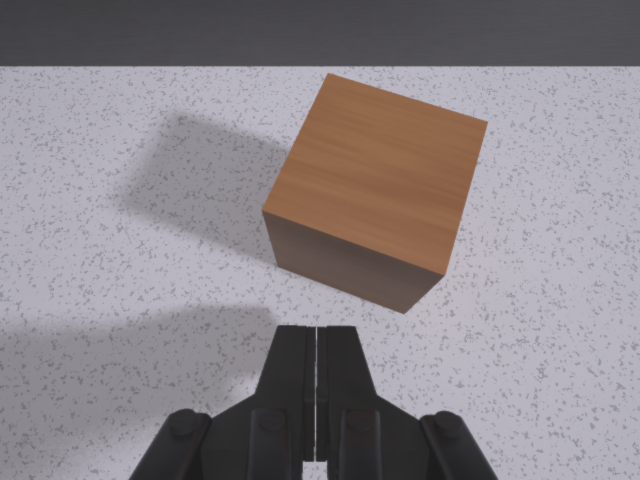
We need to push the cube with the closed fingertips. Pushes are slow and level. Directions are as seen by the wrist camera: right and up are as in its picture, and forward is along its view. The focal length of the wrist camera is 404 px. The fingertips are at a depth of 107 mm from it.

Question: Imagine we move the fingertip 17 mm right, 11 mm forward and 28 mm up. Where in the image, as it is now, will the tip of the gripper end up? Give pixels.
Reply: (373, 245)

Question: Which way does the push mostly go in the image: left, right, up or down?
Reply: up

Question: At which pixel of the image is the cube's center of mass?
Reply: (369, 203)

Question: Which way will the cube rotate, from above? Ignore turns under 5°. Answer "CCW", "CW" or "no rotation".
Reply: CCW

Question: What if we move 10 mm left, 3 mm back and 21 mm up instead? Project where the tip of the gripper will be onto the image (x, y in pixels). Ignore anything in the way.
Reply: (278, 272)
